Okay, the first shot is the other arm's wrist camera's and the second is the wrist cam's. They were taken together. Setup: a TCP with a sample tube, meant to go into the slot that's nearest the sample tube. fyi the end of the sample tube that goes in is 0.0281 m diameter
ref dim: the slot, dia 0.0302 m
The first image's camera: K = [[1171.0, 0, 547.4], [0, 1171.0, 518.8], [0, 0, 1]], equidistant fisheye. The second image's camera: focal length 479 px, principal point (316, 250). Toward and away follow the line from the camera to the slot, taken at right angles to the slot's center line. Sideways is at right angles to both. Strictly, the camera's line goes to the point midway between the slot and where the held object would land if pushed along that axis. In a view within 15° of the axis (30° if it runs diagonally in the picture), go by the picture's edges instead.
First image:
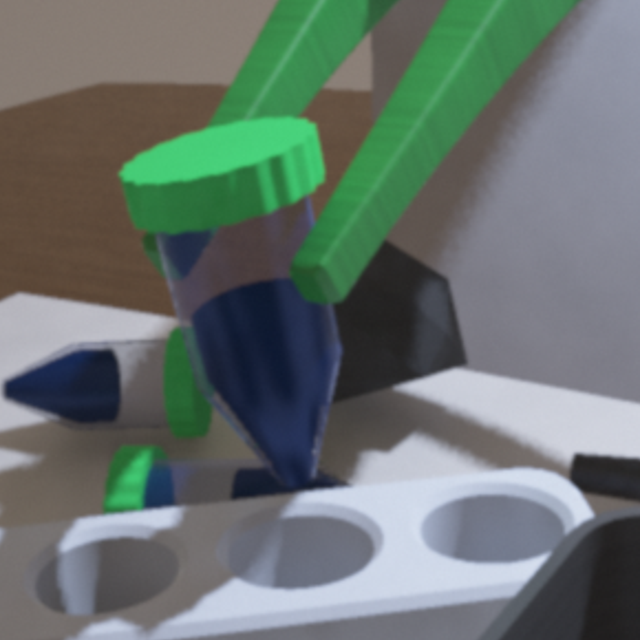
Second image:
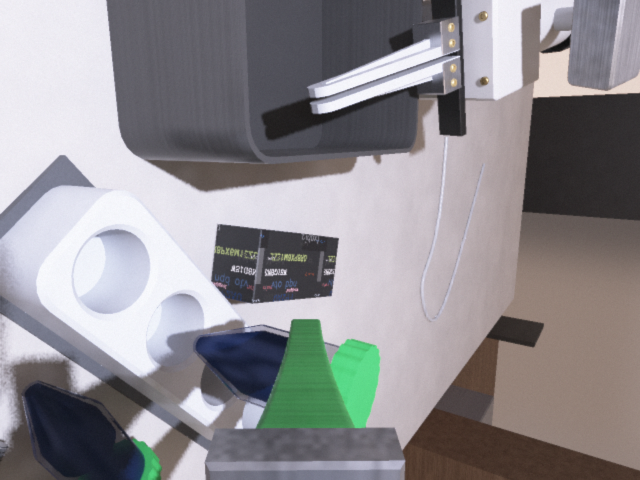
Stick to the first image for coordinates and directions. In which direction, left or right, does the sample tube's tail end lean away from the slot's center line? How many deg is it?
9 deg left
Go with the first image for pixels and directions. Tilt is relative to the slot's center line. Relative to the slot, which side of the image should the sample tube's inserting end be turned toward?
Left
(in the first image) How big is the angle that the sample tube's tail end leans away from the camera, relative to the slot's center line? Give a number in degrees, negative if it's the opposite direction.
-3
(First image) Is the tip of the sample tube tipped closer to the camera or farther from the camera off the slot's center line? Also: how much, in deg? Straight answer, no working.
3 deg farther
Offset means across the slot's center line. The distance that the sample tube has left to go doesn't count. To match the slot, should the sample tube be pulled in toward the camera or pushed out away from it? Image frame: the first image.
Pulled in
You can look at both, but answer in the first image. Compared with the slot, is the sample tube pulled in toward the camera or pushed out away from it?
Pushed out
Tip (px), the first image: (297, 477)
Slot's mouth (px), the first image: (299, 543)
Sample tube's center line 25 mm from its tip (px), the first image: (268, 365)
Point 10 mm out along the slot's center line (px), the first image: (295, 499)
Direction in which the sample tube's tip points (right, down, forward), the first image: [0.11, 0.82, 0.56]
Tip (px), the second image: (198, 343)
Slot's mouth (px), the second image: (180, 330)
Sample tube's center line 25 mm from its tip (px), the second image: (253, 361)
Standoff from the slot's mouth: 13.3 mm
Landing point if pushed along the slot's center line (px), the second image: (175, 336)
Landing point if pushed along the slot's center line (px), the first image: (302, 534)
